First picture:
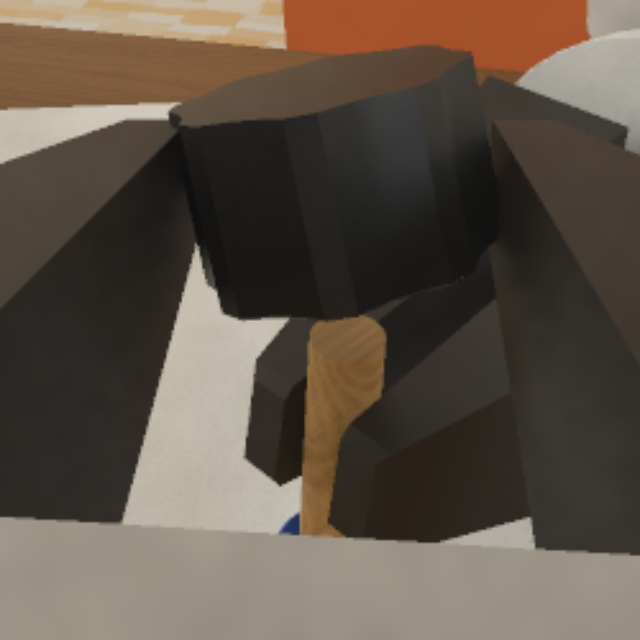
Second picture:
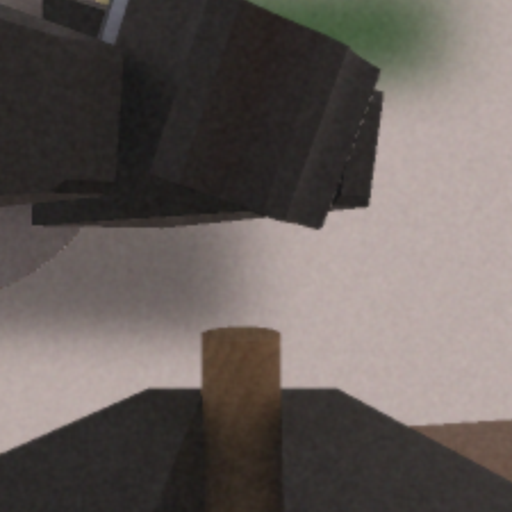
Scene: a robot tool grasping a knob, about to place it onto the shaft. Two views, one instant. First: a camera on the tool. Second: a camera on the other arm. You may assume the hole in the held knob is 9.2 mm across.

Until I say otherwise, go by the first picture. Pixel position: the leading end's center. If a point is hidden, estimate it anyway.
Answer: (356, 256)
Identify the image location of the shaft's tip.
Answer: (347, 337)
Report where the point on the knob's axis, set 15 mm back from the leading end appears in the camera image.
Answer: (327, 115)
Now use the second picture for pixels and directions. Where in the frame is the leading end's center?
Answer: (195, 182)
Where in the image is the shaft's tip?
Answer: (240, 333)
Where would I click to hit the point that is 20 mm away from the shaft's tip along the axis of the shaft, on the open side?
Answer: (239, 151)
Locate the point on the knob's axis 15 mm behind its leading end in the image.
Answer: (239, 54)
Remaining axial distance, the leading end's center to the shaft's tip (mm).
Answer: 16.5 mm
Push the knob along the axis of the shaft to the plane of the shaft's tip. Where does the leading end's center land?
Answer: (197, 324)
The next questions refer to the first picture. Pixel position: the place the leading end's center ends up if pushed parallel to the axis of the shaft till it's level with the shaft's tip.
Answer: (347, 384)
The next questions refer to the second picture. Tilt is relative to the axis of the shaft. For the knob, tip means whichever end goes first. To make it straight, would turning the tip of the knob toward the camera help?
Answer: Yes
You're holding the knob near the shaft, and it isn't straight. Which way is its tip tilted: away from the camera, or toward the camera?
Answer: away
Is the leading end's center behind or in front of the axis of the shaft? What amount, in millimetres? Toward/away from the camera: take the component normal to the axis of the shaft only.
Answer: Behind, 6.3 mm
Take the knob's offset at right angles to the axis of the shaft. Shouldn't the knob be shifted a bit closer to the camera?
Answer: Yes
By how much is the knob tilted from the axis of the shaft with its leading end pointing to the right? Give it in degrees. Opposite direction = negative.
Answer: -20
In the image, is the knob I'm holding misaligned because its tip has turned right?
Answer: No
